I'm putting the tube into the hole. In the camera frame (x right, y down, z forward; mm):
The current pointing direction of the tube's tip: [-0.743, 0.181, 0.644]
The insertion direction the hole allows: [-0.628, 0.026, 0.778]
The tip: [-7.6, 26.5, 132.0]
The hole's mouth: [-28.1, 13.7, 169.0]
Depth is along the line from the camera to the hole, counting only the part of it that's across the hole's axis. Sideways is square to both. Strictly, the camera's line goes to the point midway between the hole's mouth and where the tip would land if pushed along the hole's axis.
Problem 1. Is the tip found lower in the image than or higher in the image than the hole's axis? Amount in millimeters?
15.0 mm lower
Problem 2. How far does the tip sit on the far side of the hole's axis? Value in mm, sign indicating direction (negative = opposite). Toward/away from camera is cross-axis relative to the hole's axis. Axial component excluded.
-4.3
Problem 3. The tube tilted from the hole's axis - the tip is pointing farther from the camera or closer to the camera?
Closer
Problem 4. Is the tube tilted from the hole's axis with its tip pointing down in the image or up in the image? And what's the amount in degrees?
11° down
